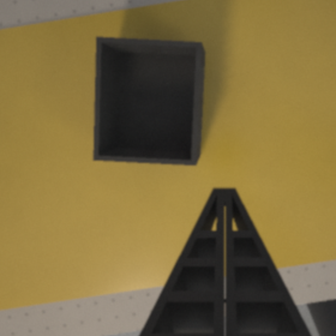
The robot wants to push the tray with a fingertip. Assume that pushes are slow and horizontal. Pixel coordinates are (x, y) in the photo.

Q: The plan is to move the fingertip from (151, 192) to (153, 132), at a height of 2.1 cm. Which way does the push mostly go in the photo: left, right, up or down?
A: up

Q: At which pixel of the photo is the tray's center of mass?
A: (155, 102)

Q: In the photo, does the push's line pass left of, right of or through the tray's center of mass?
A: Through it

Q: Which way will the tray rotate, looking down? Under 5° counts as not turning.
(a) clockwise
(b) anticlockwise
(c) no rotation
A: c
